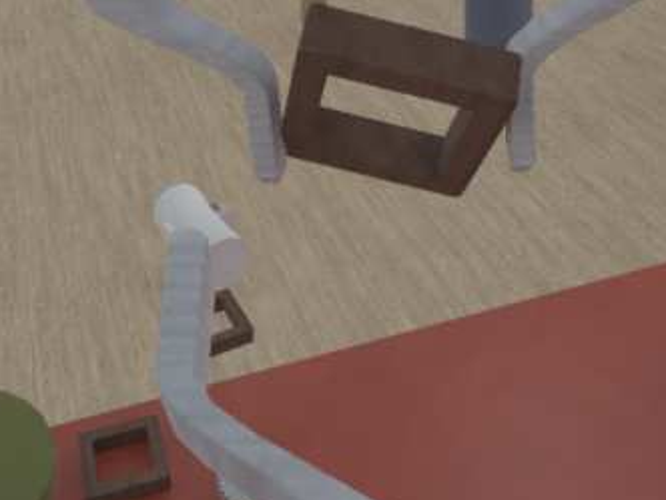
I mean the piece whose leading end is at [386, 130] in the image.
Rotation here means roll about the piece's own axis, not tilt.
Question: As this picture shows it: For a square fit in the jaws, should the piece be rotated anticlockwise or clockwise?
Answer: anticlockwise
